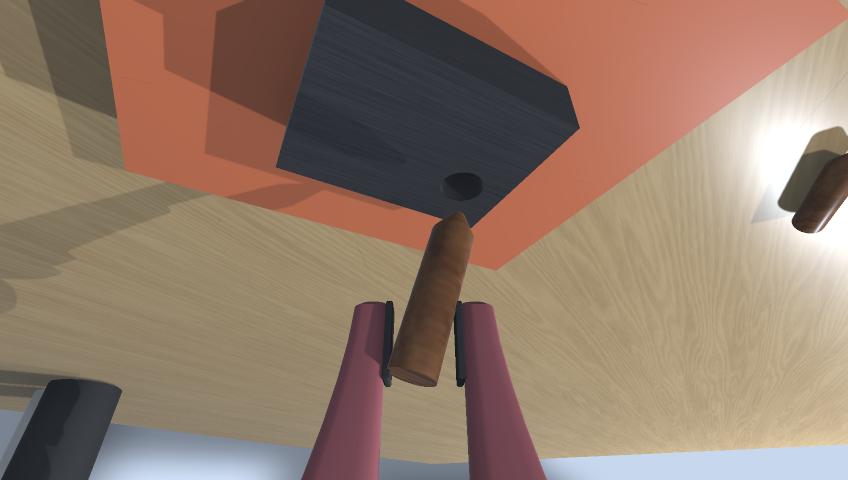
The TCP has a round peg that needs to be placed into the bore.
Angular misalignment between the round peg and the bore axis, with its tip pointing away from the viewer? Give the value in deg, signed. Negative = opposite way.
+2
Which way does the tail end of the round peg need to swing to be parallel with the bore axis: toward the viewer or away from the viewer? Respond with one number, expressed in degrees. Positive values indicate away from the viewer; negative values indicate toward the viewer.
+2
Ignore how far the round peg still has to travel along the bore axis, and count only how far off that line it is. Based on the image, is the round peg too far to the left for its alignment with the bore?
Yes
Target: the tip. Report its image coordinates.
(458, 215)
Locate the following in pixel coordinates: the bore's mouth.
(462, 187)
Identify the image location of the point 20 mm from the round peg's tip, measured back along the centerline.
(436, 289)
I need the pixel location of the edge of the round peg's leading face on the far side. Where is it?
(458, 218)
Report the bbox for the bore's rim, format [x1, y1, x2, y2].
[440, 172, 483, 200]
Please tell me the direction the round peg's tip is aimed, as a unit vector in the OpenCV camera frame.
[0.27, -0.80, 0.53]
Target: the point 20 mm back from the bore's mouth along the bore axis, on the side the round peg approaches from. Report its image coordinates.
(466, 258)
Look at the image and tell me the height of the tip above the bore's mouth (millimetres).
8.1
